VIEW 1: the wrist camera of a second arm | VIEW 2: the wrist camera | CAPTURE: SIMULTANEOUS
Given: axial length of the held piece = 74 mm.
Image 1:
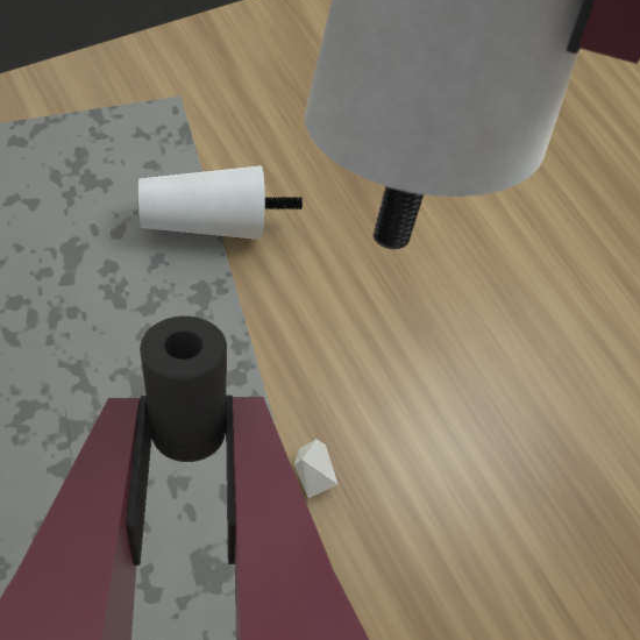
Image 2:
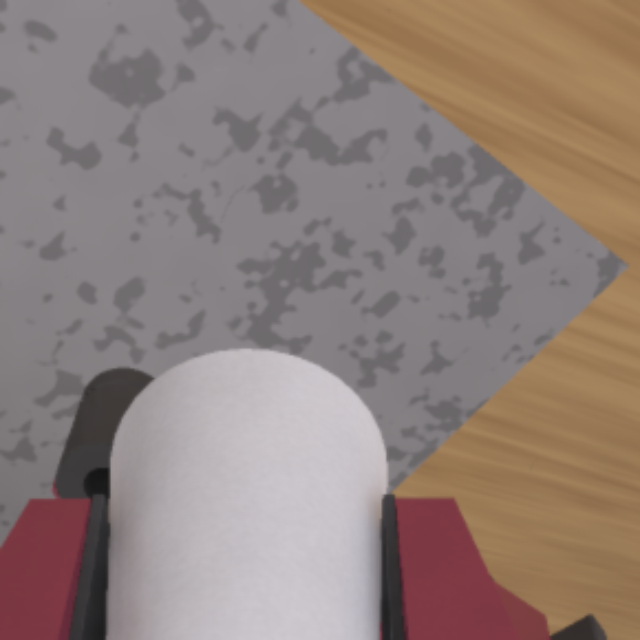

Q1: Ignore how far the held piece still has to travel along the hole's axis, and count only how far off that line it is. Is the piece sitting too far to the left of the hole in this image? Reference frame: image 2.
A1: No
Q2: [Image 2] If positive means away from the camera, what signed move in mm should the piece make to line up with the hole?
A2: +28.9 mm
